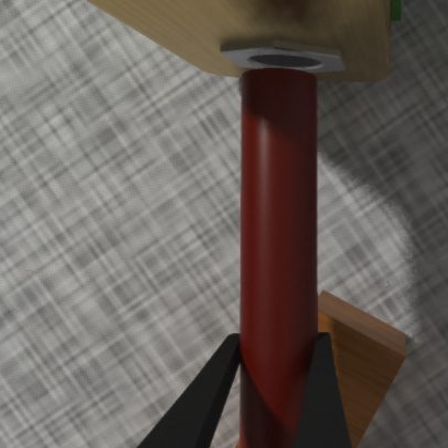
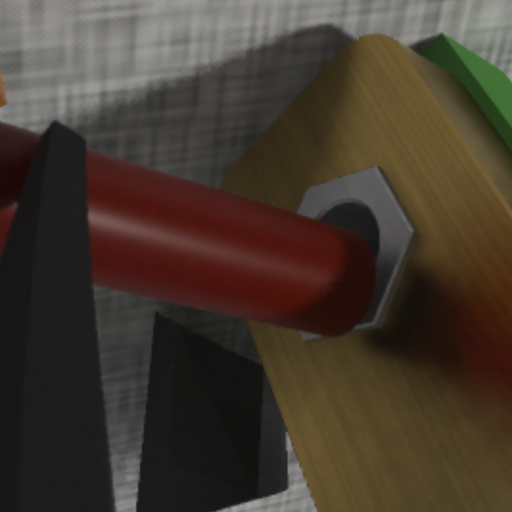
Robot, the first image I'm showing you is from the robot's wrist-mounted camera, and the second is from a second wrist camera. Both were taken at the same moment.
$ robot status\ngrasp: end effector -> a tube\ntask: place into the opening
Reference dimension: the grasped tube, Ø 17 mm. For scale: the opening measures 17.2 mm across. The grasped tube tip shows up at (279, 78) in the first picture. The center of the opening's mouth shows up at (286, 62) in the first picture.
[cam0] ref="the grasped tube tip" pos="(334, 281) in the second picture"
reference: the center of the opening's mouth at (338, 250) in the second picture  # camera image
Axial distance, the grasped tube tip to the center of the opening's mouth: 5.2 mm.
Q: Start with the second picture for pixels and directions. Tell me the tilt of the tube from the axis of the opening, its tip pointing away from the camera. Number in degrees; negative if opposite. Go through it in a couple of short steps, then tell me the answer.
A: If it were straight, the tube would be seen about 46° from end-on
It's seen about 43° from end-on
Its tail end leans 46 - 43 = 3° towards the camera, so its tip points away from the camera
Answer: 3

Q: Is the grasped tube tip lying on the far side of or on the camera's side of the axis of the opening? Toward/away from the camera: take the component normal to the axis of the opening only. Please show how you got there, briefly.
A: The second picture: tip at (334, 281), opening at (338, 250)
The first picture: tip at (279, 78), opening at (286, 62)
Let g be the gap along the axis, d the offset away from the second picture's camera, and s the offset downward in the second picture
s ≈ 4.8 mm
In the second picture it looks -1.3 mm out along the axis: 0.72 g + 0.69 d - 0.01 s = -1.3
In the first picture it looks 3.5 mm out along the axis: 0.98 g + 0.13 d - 0.12 s = 3.5
Solving: g = 5.1 mm, d = -7.1 mm
Answer: Camera's side

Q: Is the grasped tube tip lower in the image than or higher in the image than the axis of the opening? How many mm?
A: Lower, 4.8 mm

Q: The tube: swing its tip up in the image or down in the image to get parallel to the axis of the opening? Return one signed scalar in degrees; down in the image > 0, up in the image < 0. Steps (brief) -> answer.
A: Tip at (334, 281)
50 mm back along its center line: (84, 215)
If it were straight, that would be at (85, 179)
The difference has a component of 32.7 px down in the image
At about 7.66 px/mm, that's 32.7 / 7.66 = 4.3 mm
Its tail end leans asin(4.3 / 50) = 5° that way, so its tip points up in the image
Answer: 5

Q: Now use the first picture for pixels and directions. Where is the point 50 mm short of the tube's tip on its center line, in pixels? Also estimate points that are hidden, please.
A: (279, 299)

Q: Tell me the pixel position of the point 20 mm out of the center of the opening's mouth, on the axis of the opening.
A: (283, 146)

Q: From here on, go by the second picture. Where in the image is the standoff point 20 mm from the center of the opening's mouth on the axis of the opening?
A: (252, 214)

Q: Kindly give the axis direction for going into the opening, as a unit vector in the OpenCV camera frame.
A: [0.72, 0.43, 0.55]

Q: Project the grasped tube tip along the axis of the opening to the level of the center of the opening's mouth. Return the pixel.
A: (356, 290)

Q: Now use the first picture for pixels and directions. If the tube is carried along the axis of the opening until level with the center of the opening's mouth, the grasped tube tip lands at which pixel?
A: (280, 55)
